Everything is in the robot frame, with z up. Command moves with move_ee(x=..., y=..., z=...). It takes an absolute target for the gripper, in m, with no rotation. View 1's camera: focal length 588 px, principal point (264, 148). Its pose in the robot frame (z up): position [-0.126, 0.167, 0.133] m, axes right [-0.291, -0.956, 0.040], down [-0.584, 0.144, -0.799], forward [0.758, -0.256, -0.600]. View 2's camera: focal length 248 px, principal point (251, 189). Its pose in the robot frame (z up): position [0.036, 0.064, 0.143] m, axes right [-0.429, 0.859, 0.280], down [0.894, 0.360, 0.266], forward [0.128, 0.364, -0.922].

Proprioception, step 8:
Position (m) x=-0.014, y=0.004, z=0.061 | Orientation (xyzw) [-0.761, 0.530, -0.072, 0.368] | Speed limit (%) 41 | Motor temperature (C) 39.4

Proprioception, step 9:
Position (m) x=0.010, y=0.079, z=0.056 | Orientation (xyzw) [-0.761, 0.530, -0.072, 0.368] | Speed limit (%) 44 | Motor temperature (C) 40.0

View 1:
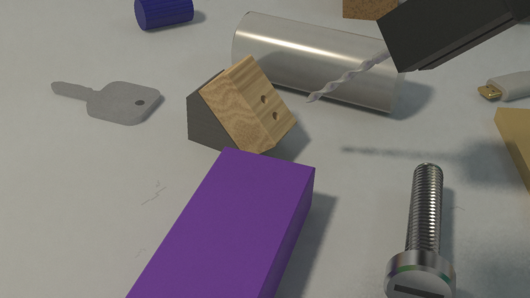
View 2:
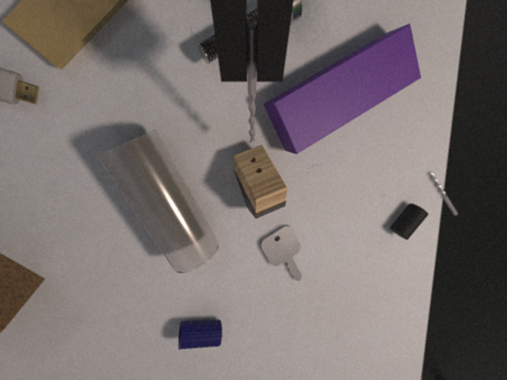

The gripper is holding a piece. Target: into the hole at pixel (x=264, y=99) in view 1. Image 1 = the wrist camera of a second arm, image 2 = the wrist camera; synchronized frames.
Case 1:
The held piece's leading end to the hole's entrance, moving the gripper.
move_ee(x=0.022, y=0.091, z=0.051)

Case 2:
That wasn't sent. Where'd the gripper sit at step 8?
x=-0.014, y=0.004, z=0.061

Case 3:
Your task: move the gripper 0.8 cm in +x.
move_ee(x=0.018, y=0.079, z=0.056)
